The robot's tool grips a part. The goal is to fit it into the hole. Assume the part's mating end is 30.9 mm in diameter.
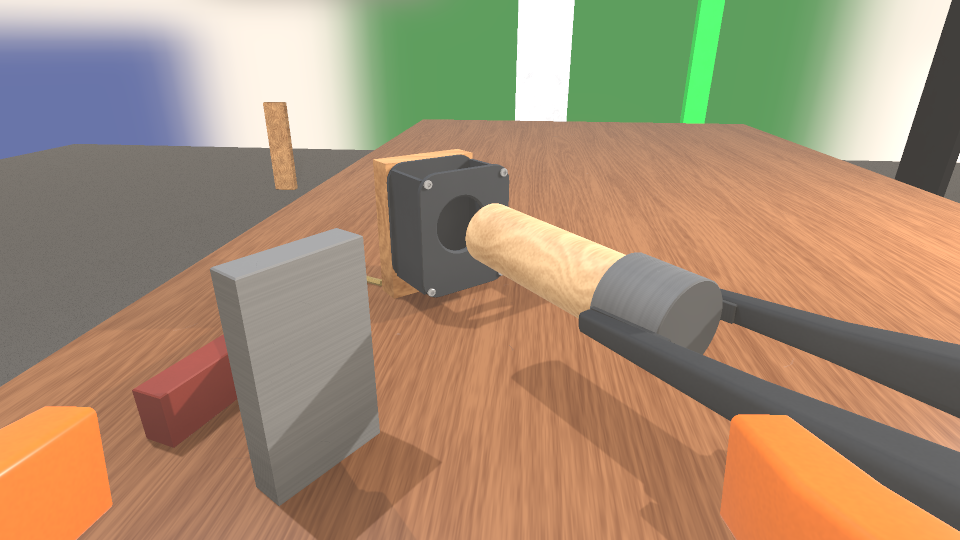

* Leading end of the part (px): (491, 233)
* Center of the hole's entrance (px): (461, 224)
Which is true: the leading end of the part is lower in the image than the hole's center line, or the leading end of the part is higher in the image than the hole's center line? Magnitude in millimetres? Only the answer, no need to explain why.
2.3 mm higher
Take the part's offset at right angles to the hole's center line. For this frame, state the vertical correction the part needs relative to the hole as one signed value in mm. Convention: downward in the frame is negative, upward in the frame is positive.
-2.3 mm
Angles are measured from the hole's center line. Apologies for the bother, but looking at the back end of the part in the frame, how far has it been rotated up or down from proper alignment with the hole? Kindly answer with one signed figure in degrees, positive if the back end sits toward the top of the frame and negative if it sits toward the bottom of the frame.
-2°
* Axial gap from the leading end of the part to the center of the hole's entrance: 58.4 mm
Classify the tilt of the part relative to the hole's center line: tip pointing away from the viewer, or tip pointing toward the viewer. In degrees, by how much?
1 deg away
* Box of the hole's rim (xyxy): [438, 196, 484, 251]
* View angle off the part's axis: 41 deg
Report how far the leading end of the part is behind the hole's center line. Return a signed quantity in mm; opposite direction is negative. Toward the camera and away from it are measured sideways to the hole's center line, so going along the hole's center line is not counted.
-26.8
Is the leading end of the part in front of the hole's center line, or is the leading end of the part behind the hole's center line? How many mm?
26.8 mm in front
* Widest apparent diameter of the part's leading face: 61 px
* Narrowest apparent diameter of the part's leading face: 46 px
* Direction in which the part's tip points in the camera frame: [-0.56, -0.34, 0.76]
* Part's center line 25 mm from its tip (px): (522, 248)
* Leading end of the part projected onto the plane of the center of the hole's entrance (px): (430, 206)
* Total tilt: 2 deg
